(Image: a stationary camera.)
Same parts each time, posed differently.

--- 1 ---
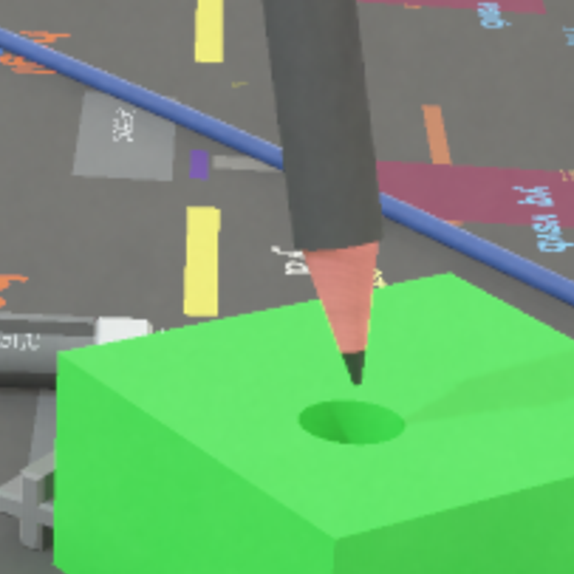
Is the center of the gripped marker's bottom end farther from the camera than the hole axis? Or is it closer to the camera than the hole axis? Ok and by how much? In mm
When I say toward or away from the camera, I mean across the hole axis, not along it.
2.7 mm closer
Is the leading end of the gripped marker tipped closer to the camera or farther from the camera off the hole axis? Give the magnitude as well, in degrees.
11° closer
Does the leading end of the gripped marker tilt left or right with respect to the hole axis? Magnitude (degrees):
11° right
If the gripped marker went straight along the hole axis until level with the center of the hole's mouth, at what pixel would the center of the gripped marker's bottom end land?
(354, 429)

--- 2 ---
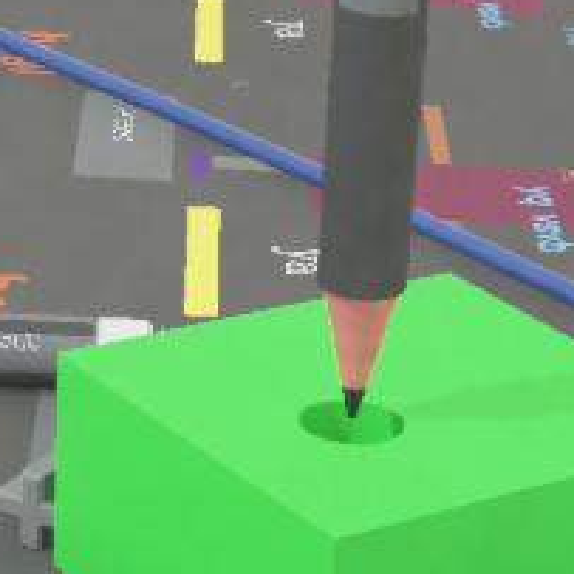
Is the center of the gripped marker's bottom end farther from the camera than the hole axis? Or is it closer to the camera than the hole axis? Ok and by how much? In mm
0.0 mm
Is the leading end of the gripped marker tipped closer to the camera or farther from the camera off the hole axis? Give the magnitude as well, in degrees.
0°
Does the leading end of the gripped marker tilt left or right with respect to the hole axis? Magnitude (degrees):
0°
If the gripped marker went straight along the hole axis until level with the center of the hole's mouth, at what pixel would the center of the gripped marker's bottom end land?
(351, 422)

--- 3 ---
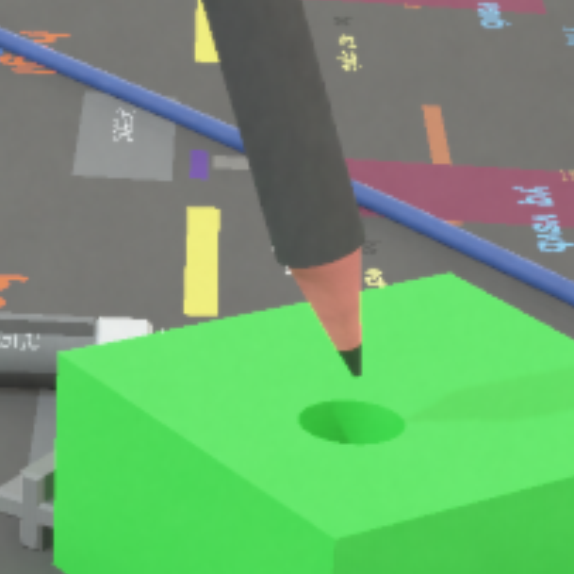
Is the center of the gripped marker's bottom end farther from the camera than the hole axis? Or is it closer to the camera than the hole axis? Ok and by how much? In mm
2.0 mm closer
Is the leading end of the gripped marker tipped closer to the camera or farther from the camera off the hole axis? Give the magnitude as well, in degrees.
4° farther
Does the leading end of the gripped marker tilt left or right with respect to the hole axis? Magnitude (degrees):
18° right
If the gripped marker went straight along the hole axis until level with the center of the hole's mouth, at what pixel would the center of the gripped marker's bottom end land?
(353, 427)

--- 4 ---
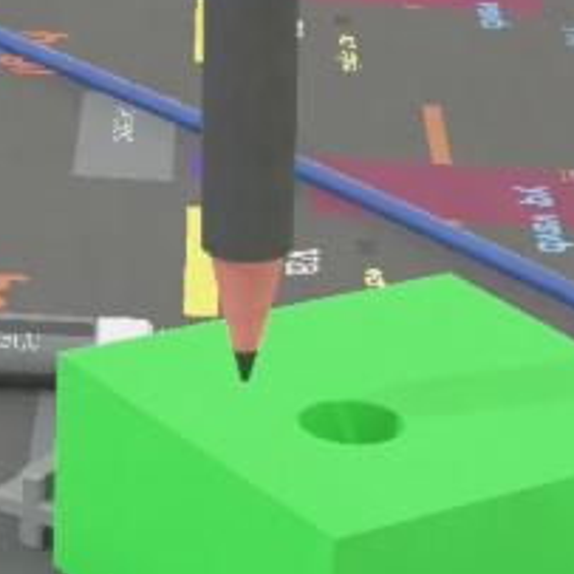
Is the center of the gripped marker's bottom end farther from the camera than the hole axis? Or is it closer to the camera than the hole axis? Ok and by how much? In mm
2.7 mm closer
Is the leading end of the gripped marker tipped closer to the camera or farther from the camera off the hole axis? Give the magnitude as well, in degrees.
2° farther
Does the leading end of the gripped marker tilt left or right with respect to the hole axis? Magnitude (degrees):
2° right
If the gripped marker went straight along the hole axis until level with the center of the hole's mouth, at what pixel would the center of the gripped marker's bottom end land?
(242, 422)

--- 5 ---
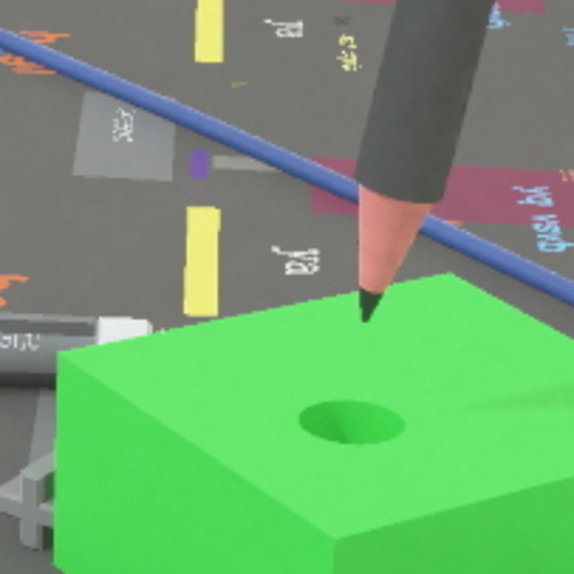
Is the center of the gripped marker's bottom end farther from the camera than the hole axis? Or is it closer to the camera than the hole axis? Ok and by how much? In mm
0.1 mm closer
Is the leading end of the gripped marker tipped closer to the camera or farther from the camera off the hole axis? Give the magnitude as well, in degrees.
1° closer
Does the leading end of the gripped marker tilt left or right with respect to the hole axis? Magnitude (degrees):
9° left
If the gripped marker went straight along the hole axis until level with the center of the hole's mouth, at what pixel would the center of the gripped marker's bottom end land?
(356, 422)

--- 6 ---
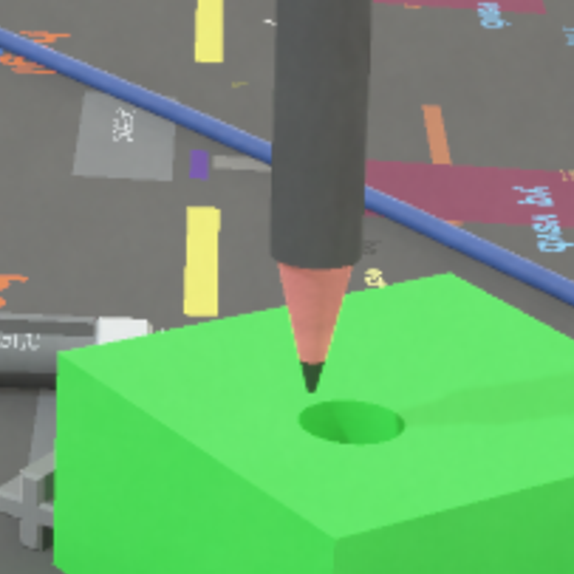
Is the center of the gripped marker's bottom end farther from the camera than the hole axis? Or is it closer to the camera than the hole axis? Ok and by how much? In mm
5.1 mm closer
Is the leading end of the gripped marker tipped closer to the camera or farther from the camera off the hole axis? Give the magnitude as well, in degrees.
2° closer
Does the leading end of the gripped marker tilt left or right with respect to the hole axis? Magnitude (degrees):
2° right
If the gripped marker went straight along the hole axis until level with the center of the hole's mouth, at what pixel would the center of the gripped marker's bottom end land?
(308, 433)

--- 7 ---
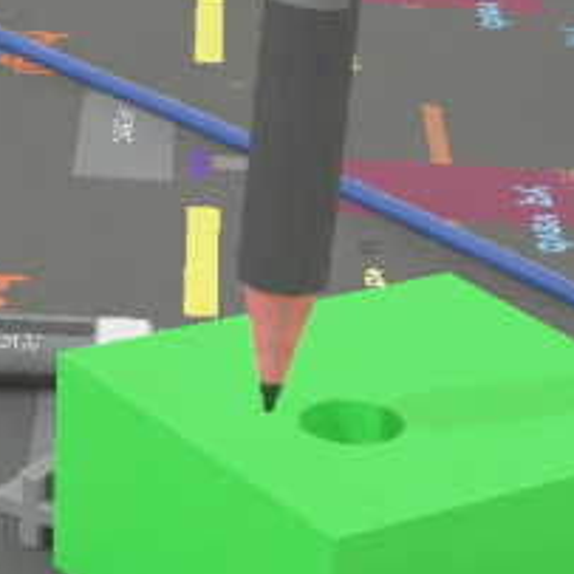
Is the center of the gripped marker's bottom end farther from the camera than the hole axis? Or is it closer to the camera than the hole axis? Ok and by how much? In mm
5.4 mm closer
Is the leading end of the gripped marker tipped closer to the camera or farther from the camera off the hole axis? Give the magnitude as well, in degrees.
1° farther
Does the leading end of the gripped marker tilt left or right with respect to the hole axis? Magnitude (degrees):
3° left
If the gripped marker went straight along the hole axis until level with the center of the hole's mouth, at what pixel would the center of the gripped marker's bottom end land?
(267, 431)

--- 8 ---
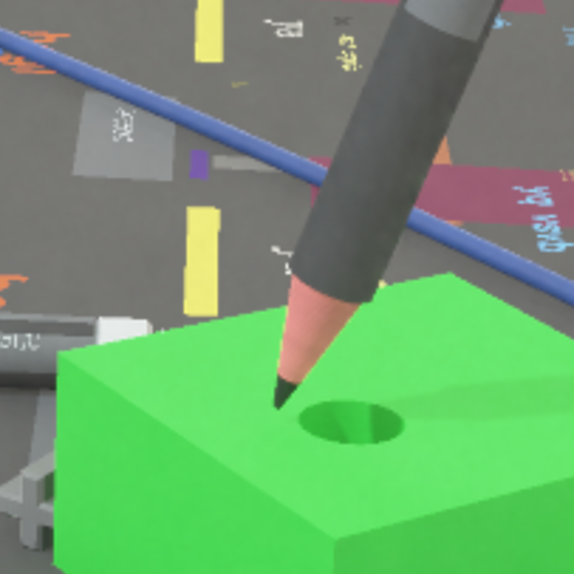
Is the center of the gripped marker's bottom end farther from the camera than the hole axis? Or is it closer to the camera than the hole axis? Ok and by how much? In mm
1.7 mm closer
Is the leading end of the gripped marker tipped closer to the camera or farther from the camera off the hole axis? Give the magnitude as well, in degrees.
2° closer
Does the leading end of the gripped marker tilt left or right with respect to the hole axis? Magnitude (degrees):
18° left
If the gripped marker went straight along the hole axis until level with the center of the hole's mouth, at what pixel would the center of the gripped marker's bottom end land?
(275, 421)
